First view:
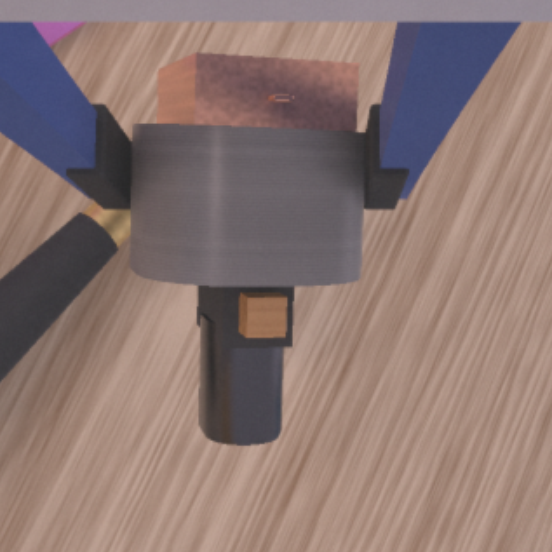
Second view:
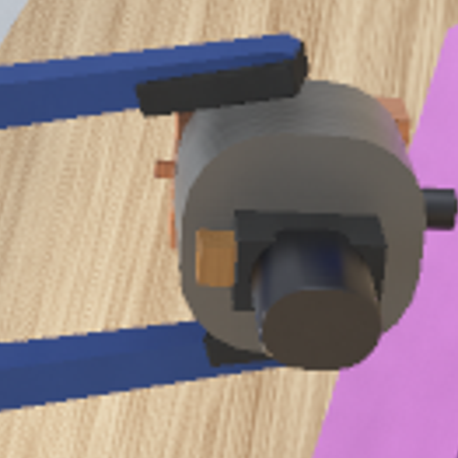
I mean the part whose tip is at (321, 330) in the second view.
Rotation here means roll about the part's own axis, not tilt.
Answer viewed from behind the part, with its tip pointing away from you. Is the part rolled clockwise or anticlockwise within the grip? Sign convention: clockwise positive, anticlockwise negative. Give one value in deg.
-17
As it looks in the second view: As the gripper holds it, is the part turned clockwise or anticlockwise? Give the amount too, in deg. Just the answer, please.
Clockwise, 17°
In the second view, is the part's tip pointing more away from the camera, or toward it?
Toward
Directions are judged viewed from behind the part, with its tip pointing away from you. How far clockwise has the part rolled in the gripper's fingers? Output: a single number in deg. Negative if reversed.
-17
